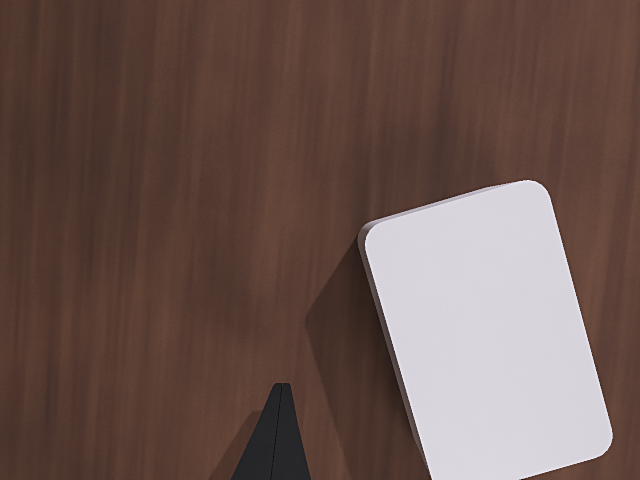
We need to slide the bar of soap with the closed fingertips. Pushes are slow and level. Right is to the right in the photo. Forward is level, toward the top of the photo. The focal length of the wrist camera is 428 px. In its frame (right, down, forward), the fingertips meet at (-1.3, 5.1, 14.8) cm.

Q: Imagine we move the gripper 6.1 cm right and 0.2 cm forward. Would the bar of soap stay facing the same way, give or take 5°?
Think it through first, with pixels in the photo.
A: The push goes from (282, 387) to (458, 381).
In the photo, it goes mostly right.
The center of mass is at (474, 330).
The push's line passes below the center of mass.
Pushing right, below the center of mass, turns it counterclockwise.
Answer: No.

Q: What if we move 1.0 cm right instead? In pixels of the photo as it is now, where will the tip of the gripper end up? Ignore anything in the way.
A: (312, 387)

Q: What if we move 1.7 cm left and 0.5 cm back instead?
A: (233, 400)

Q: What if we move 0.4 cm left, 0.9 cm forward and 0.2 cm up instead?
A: (269, 363)

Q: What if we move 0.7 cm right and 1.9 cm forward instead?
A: (302, 334)
